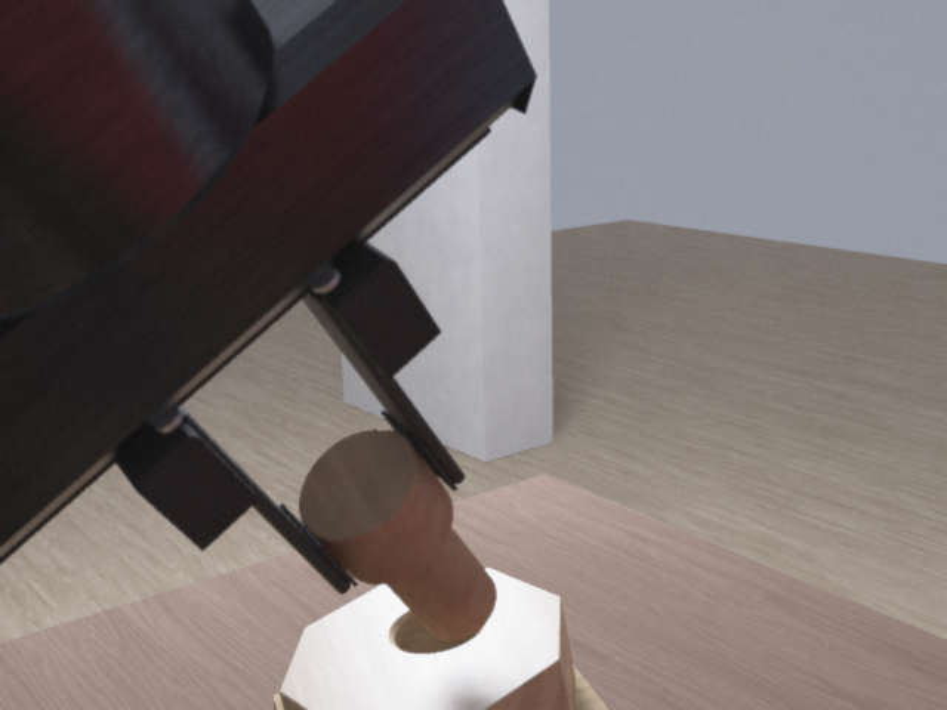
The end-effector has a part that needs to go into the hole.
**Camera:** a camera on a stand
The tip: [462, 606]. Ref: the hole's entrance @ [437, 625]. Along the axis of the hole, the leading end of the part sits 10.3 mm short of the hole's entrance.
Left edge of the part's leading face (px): [433, 618]
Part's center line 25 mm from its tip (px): [417, 554]
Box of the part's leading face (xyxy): [433, 577, 492, 636]
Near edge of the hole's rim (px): [442, 649]
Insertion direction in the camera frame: [0.18, 0.94, 0.30]
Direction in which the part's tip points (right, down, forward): [0.39, 0.61, 0.69]
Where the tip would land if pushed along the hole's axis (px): [470, 644]
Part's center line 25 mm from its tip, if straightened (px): [442, 511]

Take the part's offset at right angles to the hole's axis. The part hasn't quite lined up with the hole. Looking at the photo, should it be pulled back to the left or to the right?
It should be pulled back to the left.

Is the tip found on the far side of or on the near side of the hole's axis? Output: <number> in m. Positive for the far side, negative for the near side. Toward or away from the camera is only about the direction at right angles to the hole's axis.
-0.012

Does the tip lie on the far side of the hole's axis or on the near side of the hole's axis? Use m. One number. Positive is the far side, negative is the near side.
-0.012

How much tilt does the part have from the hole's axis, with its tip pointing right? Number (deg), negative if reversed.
+17.2

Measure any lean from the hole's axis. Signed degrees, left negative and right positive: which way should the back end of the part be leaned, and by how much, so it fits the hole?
+17.2°

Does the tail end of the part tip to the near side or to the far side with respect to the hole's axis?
Near side

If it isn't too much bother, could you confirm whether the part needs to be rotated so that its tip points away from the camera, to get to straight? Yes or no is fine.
No
